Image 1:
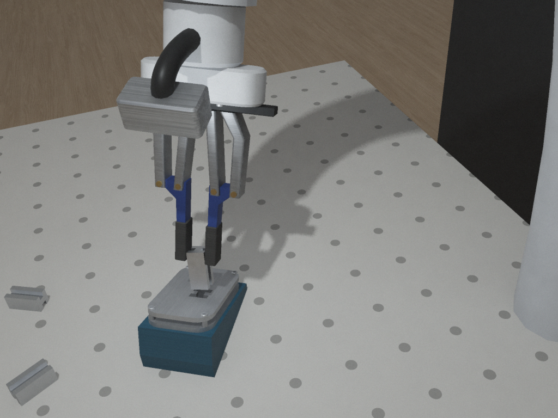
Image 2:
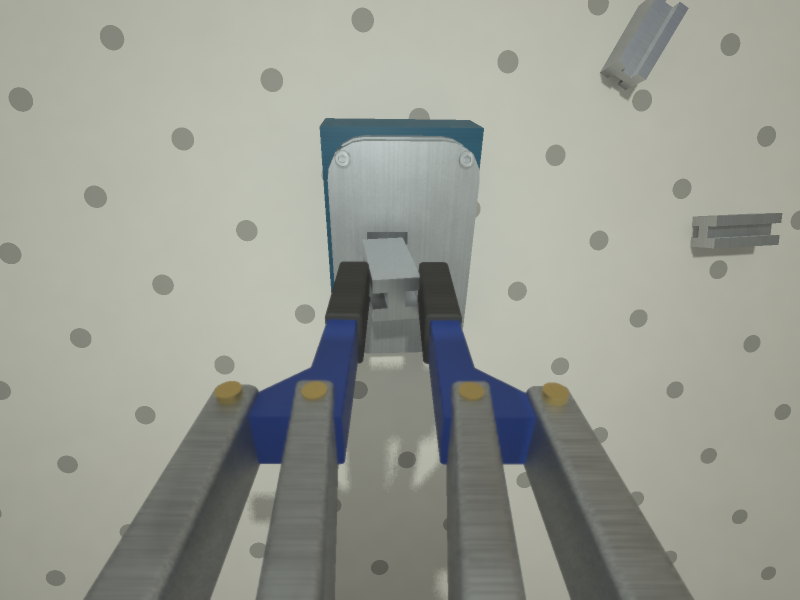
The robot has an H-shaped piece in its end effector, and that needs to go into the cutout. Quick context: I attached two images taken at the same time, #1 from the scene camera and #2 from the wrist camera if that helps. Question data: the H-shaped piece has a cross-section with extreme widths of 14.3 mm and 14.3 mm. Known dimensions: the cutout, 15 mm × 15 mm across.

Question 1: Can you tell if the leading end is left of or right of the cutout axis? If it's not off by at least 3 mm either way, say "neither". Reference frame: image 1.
neither
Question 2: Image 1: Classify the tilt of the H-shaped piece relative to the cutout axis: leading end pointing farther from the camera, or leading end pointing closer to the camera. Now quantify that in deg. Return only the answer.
closer, 2.8 deg
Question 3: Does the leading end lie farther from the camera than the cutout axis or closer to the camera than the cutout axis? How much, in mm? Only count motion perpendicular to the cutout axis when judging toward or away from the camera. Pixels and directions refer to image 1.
closer, 1.3 mm
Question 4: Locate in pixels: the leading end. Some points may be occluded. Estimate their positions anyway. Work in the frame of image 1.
(202, 285)
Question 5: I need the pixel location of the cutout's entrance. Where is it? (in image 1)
(200, 293)
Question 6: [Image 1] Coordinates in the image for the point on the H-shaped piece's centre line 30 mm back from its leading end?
(198, 250)
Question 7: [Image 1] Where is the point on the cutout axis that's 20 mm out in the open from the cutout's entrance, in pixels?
(200, 270)
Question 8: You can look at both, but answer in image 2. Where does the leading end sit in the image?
(382, 257)
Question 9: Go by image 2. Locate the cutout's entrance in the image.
(387, 250)
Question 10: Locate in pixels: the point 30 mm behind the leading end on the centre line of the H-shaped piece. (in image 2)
(396, 298)
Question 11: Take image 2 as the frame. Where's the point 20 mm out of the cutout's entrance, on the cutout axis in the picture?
(389, 274)
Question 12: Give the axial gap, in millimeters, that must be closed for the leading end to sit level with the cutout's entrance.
7.0 mm
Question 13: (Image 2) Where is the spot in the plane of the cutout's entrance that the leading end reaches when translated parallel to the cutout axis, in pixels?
(382, 249)
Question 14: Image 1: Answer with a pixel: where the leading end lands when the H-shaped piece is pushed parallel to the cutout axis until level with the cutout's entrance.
(202, 293)
